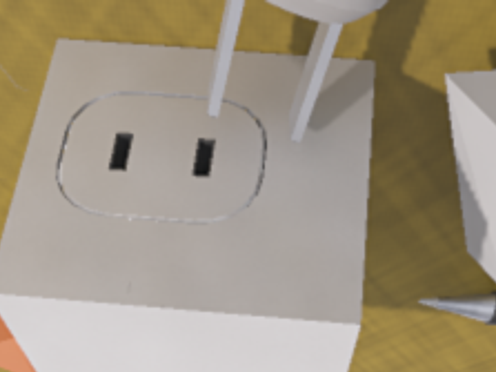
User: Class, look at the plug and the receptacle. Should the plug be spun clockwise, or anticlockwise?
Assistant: clockwise
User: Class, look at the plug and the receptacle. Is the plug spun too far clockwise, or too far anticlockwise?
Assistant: anticlockwise
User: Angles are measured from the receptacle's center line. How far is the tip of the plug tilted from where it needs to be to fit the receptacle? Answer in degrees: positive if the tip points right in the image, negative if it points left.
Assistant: -17.4°
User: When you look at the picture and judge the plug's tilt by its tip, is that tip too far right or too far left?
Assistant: The tip is too far left.
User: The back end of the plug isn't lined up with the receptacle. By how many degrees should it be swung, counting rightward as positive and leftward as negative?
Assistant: -17.4°
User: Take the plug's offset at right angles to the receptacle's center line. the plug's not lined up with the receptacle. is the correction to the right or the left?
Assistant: to the left
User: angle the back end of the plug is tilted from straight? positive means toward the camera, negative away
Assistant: -7.4°
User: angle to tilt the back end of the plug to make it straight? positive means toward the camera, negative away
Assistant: +7.4°
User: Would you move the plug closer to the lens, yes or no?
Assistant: Yes
